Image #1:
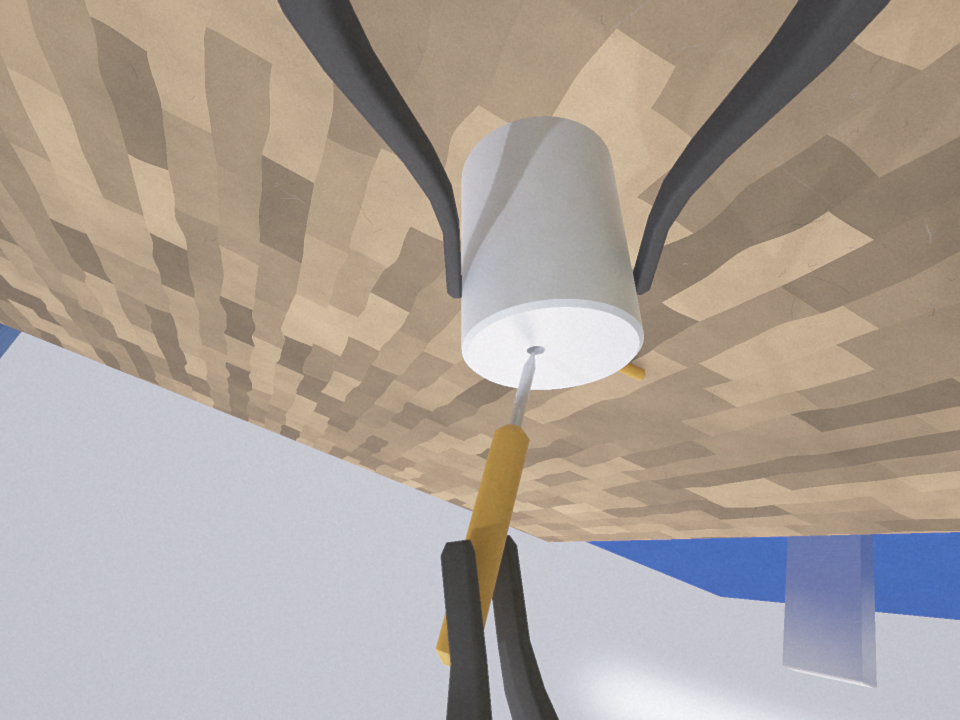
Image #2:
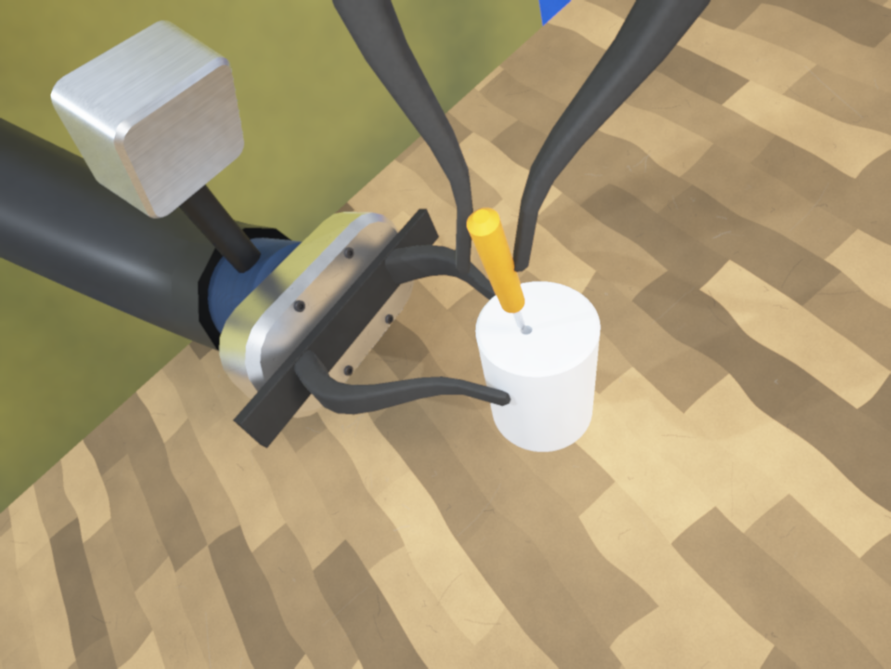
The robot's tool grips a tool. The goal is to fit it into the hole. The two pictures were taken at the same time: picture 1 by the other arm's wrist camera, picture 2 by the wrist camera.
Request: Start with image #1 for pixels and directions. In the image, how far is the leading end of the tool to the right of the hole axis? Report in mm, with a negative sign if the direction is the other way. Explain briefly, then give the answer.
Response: Tip at (533, 351), hole at (536, 350)
Gap along the axis ≈ 0.7 mm
Pushed straight in, it lands at (533, 348)
Its miss has a component of 2.2 px to the left
Scale that way ≈ 4.74 px/mm
Offset = 2.2 / 4.74 = 0.5 mm
Final answer: -0.5
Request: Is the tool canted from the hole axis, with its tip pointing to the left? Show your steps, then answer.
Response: Tip at (533, 351)
30 mm back along its center line: (498, 489)
If it were straight, that would be at (544, 493)
The difference has a component of 45.4 px to the left
At about 5.37 px/mm, that's 45.4 / 5.37 = 8.5 mm
Its back end leans asin(8.5 / 30) = 16° that way, so its tip points to the right
Final answer: No
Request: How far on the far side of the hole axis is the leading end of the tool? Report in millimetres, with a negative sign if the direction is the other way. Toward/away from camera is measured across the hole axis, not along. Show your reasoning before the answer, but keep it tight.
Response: Image #1: tip at (533, 351), hole at (536, 350)
Image #2: tip at (522, 329), hole at (526, 330)
Let g be the gap along the axis, d the offset away from image #1's camera, and s the offset to the right in image #1
s ≈ -0.5 mm
In image #1 it looks 0.1 mm out along the axis: 0.88 g + 0.48 d = 0.1
In image #2 it looks -1.1 mm across the axis (right is positive): 0.93 d + 0.37 s = -1.1
Solving: g = 0.7 mm, d = -1.0 mm
Final answer: -1.0
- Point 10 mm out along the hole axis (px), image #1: (539, 393)
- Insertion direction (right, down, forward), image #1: [-0.02, -0.88, 0.47]
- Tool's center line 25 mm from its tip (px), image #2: (509, 293)
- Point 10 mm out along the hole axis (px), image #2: (524, 309)
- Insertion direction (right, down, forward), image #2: [0.18, 0.62, 0.76]
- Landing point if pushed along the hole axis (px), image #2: (522, 330)
